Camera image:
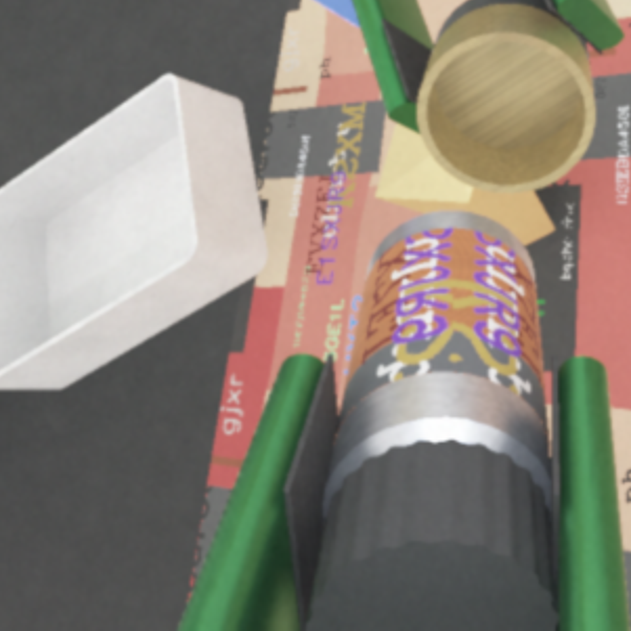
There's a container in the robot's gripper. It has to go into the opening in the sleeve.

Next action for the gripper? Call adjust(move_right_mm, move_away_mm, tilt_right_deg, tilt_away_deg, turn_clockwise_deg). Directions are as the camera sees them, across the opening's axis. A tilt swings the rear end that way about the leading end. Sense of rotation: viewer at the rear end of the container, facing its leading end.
adjust(5.5, -17.6, -4, 1, 0)
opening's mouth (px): (506,115)
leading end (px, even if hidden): (451,274)
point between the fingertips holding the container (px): (445,433)
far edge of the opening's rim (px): (496,184)
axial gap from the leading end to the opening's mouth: 22 mm
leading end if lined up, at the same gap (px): (499,181)
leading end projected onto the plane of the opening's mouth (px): (463,199)
